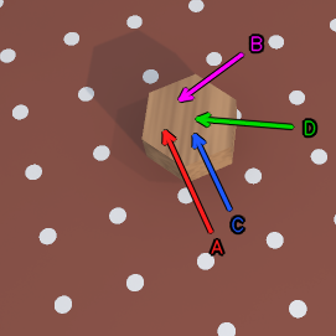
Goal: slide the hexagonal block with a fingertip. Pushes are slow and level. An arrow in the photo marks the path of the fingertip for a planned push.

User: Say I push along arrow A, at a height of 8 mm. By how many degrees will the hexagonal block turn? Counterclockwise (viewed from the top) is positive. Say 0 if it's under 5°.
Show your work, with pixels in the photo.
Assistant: The push goes from (210, 231) to (165, 132).
In the photo, it goes mostly up.
The center of mass is at (191, 128).
The push's line passes left of the center of mass.
Pushing up, left of the center of mass, turns it clockwise.
Answer: -27
